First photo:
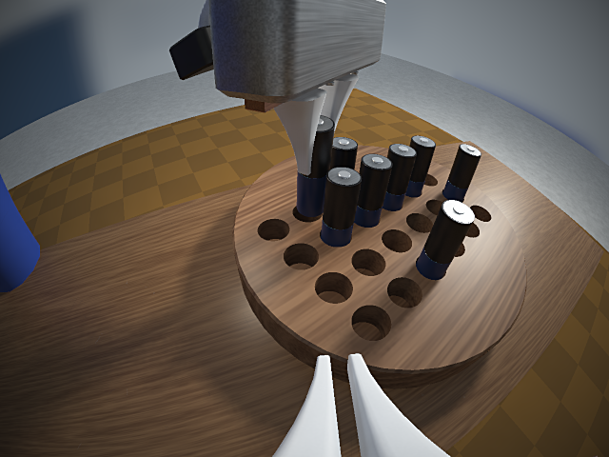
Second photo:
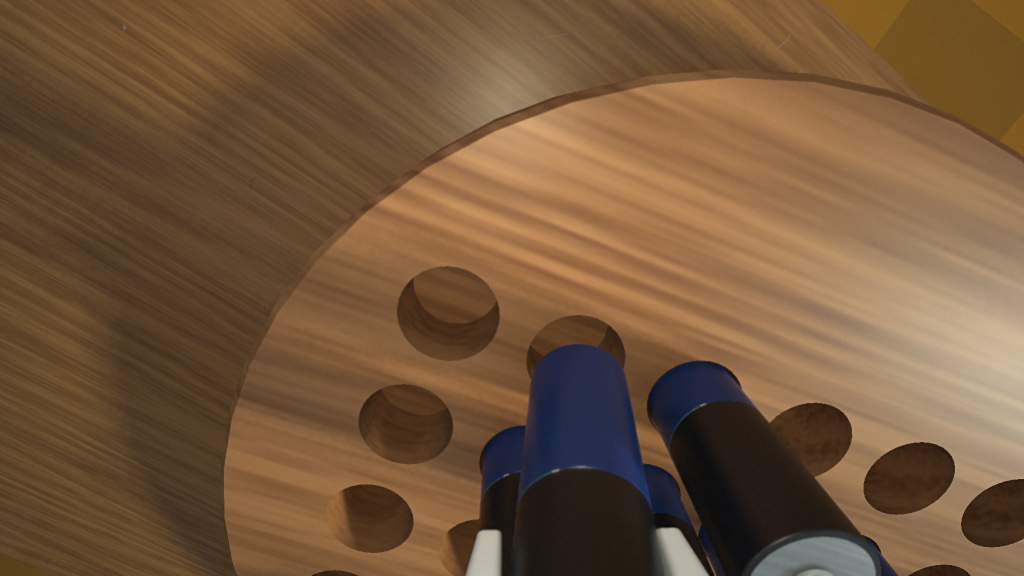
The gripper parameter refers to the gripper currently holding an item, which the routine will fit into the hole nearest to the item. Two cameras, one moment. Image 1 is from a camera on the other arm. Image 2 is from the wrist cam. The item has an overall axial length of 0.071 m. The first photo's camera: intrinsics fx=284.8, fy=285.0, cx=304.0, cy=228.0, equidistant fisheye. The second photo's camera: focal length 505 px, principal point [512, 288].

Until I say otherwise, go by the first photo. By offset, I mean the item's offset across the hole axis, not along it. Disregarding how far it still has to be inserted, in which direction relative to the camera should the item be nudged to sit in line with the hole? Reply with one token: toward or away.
away
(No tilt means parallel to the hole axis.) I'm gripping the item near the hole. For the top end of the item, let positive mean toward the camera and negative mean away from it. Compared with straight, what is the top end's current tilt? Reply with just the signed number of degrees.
7
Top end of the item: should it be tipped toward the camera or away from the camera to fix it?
away
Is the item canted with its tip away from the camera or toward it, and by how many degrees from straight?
Tip away from the camera, 7°
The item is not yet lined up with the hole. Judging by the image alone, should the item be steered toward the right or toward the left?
Toward the left
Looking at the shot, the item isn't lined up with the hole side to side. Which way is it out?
Right
